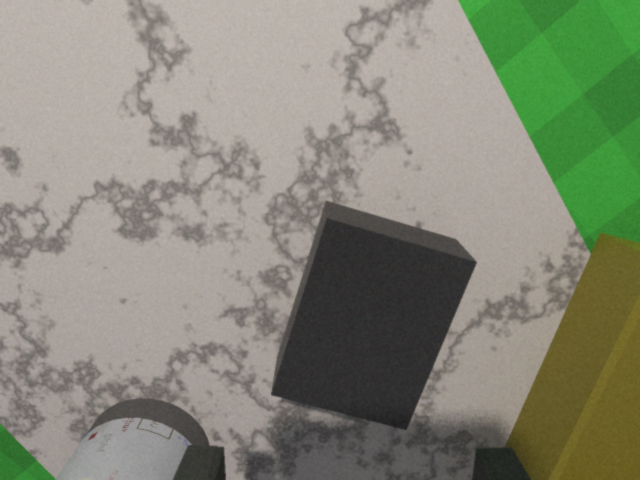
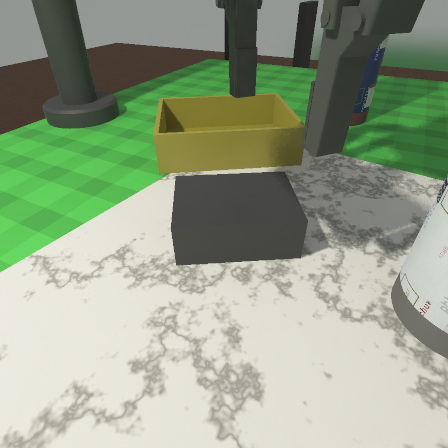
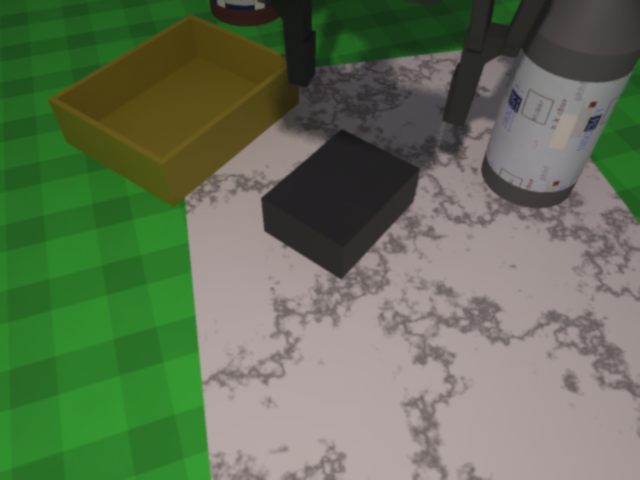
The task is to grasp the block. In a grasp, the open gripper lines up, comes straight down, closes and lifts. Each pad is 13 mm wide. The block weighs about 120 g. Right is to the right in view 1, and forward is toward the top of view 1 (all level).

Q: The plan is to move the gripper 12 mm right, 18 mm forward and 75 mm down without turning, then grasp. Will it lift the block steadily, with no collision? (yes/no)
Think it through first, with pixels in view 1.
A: Open fingertips: (281, 304) and (452, 306)
Their height above the table: 7 mm
Way in: clear.
The fingers overlap it by 23 mm from their tips.
Width at the pads: 64 mm
Once gripped, the pads press on it about 15° from head-on.
Weight: about 120 g
Center of mass: (366, 314), 1 mm horizontally from the middle of where it's gripped
The pads can hold that.
Answer: yes

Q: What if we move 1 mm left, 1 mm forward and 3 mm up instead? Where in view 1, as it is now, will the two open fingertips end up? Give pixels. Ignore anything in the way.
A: (218, 467) and (471, 469)

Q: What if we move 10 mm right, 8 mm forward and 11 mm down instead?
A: (260, 419) and (495, 420)

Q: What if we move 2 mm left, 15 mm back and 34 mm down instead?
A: (240, 430) and (438, 432)

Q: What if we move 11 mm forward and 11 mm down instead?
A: (229, 410) and (465, 412)
